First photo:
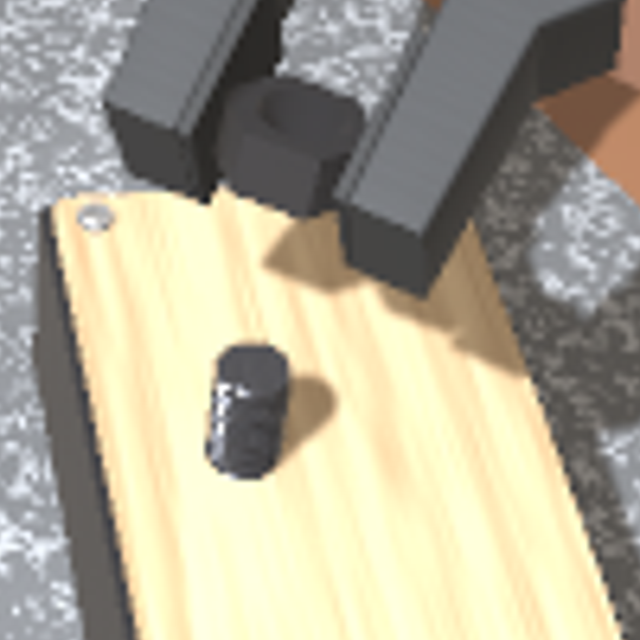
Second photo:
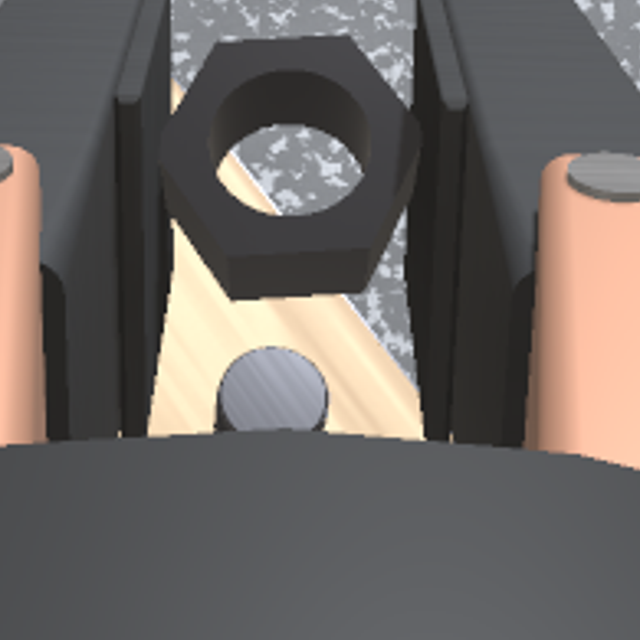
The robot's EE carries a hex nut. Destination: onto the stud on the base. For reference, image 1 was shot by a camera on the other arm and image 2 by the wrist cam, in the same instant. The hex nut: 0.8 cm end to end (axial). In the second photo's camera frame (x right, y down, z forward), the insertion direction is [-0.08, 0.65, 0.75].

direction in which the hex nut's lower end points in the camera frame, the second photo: [-0.02, 0.52, 0.86]

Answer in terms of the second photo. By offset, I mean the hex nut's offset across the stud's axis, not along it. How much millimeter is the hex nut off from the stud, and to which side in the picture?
0.9 mm to the left

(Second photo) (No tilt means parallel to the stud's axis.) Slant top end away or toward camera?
away
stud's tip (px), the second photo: [273, 394]
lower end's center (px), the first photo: [286, 176]
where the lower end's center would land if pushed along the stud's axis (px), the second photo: [262, 395]
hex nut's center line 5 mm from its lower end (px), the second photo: [289, 163]
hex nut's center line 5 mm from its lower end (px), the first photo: [296, 141]
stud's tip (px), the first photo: [254, 366]

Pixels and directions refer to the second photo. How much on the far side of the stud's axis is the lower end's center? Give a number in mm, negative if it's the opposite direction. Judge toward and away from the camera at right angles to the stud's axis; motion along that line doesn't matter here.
-0.2
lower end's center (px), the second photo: [289, 192]
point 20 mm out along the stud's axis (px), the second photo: [290, 274]
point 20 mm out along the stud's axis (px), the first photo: [269, 247]
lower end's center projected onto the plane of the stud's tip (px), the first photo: [261, 368]
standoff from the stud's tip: 31.4 mm
